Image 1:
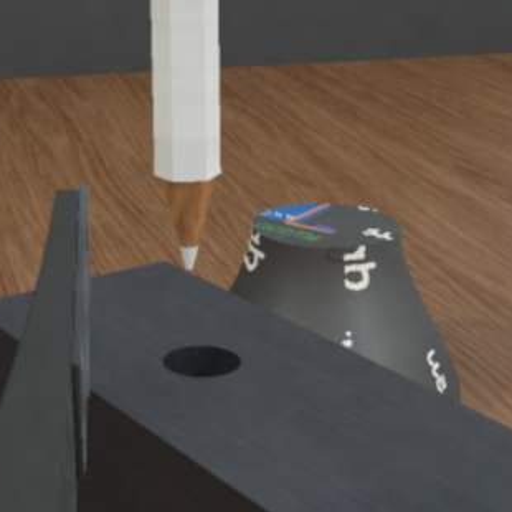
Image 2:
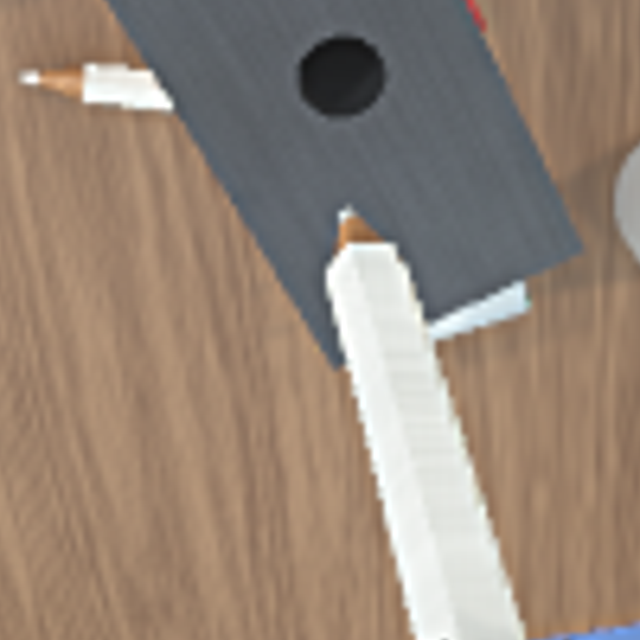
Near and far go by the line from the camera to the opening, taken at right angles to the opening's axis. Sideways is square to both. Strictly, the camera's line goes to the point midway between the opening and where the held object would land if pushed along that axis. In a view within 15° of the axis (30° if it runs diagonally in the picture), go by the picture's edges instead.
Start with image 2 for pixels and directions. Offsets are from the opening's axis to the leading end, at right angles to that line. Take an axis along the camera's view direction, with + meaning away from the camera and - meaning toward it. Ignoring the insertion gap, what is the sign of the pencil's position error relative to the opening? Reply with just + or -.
+
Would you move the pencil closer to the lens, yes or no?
Yes
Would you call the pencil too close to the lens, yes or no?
No
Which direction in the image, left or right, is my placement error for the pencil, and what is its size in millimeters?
Left, 3.9 mm
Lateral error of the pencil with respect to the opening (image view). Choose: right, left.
Left
